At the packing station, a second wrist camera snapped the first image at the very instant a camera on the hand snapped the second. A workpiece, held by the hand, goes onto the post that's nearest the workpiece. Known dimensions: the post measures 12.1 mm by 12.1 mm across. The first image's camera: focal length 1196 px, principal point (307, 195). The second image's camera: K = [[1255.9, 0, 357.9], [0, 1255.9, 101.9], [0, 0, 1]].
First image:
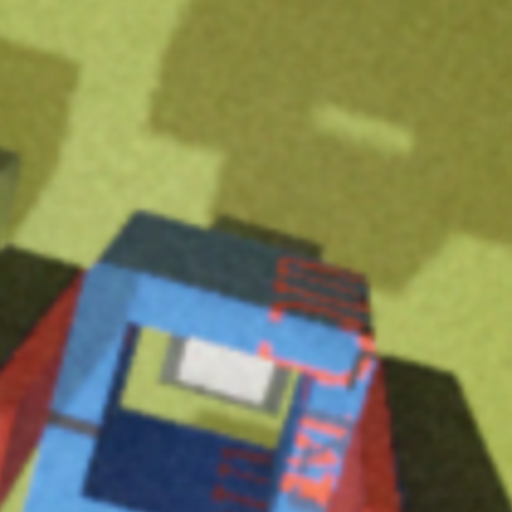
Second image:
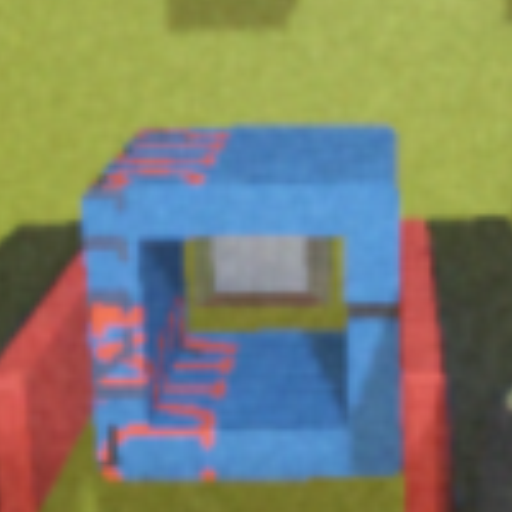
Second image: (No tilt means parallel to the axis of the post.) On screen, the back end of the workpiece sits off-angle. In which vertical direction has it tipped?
Down
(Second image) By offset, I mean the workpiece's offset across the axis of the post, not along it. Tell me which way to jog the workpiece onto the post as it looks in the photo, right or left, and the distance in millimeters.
Left, 0.9 millimeters
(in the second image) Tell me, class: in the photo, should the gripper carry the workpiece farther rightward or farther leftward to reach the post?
It should carry it farther leftward.
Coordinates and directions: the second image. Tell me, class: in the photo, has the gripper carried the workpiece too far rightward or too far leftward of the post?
It has carried it too far rightward.
